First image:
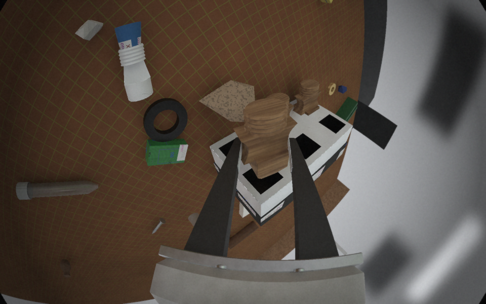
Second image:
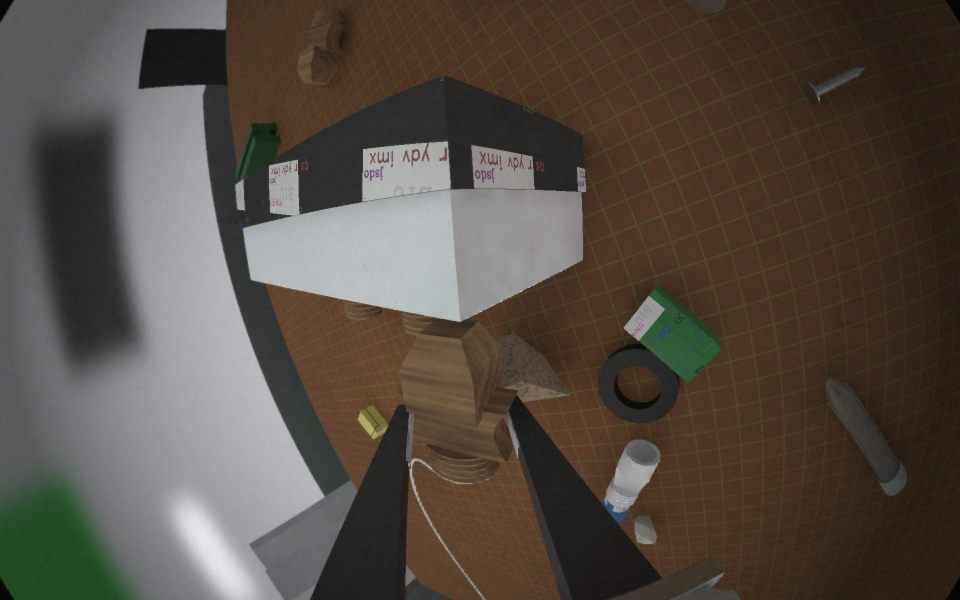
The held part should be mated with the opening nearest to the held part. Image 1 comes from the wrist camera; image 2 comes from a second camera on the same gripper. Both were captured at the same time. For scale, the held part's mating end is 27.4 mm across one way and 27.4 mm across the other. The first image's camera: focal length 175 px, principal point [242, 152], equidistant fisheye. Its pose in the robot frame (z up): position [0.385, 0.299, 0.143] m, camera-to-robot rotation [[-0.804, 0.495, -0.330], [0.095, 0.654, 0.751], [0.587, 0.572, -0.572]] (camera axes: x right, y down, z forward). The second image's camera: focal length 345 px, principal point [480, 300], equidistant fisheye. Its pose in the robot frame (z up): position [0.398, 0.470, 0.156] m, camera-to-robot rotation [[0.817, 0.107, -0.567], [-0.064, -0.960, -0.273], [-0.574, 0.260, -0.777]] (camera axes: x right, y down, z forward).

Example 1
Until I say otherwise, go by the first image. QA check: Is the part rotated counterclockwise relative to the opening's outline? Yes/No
No
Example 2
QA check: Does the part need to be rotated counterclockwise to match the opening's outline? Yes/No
Yes
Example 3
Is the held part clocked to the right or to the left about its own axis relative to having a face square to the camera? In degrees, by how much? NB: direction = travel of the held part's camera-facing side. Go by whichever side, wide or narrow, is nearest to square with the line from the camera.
27.9° right
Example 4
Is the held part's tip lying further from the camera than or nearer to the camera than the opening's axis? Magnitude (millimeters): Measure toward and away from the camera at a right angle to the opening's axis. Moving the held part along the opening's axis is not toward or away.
0.6 mm nearer
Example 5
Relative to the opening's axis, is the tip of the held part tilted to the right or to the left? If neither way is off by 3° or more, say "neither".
neither
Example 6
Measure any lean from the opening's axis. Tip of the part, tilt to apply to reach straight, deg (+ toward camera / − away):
-3.1°
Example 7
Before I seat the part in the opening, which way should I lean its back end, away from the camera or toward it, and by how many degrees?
Toward the camera, by 3.1 degrees.
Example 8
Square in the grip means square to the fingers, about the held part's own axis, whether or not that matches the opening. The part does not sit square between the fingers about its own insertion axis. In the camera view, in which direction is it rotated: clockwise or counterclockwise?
Counterclockwise
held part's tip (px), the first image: [265, 169]
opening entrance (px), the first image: [262, 176]
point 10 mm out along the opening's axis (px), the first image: [262, 170]
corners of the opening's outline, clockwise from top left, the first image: [242, 174], [264, 159], [283, 177], [260, 194]
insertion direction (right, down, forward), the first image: [0.09, 0.65, 0.75]
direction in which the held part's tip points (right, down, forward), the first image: [0.08, 0.69, 0.72]
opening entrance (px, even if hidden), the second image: [453, 292]
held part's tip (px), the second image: [449, 327]
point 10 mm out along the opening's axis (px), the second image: [455, 321]
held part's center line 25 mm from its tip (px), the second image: [455, 388]
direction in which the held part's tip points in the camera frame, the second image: [-0.05, -0.94, -0.32]
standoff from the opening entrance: 11.7 mm
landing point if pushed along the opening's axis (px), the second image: [445, 293]
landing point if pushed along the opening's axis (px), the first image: [265, 176]
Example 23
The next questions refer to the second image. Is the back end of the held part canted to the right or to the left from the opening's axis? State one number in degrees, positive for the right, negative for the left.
-0.4
